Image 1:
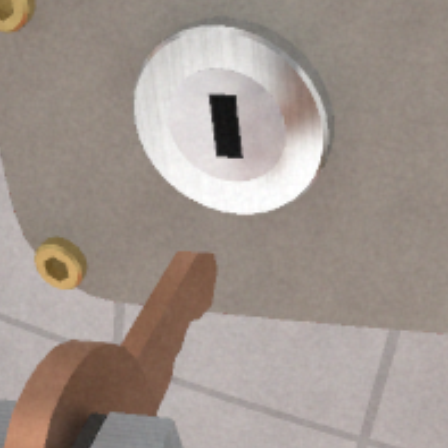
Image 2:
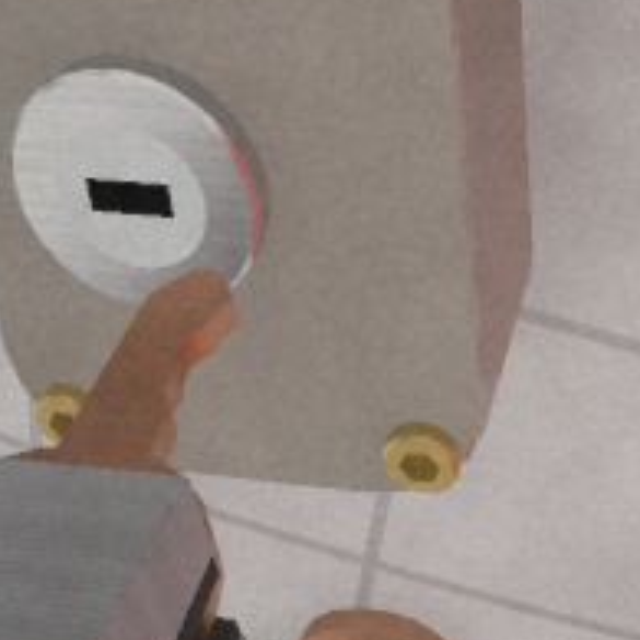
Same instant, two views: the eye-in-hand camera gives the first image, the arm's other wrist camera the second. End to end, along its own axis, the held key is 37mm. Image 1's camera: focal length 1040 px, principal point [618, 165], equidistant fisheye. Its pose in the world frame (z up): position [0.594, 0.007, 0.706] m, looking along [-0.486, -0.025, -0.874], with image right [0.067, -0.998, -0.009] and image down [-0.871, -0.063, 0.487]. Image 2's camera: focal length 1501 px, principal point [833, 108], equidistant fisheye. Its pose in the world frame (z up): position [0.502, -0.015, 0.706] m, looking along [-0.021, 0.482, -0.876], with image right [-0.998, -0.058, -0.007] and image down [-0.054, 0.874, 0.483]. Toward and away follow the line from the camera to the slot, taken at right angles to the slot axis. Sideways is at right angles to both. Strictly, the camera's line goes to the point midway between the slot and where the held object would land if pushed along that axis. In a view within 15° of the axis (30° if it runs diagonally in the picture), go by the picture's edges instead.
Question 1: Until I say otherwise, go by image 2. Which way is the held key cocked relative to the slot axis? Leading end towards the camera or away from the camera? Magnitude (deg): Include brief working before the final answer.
Leading end at [210, 282]
10 mm back along its center line: [156, 377]
If it were straight, that would be at [155, 378]
The difference has a component of 0.4 px towards the camera
At about 11.23 px/mm, that's 0.4 / 11.23 = 0.0 mm
Its tail end leans asin(0.0 / 10) = 0° that way
Answer: 0°
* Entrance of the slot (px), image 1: [226, 126]
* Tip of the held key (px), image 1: [205, 260]
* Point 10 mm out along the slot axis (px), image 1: [188, 179]
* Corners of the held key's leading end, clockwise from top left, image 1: [193, 252], [213, 253], [217, 269], [197, 268]
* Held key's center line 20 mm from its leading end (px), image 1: [125, 404]
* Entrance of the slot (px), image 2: [129, 197]
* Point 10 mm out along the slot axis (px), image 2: [73, 278]
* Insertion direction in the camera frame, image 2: [0.01, -0.48, 0.88]
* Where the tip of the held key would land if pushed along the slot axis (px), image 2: [251, 211]
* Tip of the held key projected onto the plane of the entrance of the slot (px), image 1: [234, 212]
